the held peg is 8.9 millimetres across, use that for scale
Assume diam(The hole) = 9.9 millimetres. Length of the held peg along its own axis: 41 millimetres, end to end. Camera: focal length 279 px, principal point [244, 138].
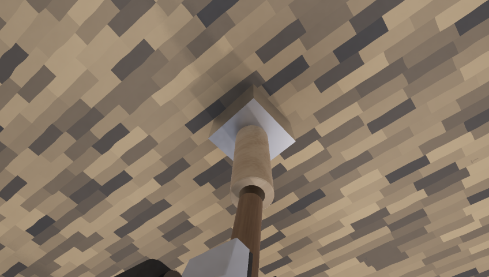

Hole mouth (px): [251, 195]
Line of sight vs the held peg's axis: 34°
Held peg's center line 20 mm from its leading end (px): [245, 241]
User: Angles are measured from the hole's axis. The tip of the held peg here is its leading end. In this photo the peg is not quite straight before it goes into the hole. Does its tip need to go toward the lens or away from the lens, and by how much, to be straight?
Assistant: Toward the lens, 7°
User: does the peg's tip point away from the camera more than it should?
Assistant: yes
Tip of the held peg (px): [250, 203]
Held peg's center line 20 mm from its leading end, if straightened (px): [250, 247]
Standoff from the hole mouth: 4 mm
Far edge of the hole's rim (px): [251, 206]
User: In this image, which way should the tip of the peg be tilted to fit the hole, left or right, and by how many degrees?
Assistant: Left, 4 degrees
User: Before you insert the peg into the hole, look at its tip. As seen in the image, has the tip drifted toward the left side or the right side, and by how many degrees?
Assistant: The right side, 4 degrees
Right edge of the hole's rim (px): [265, 195]
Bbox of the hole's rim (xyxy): [238, 185, 264, 206]
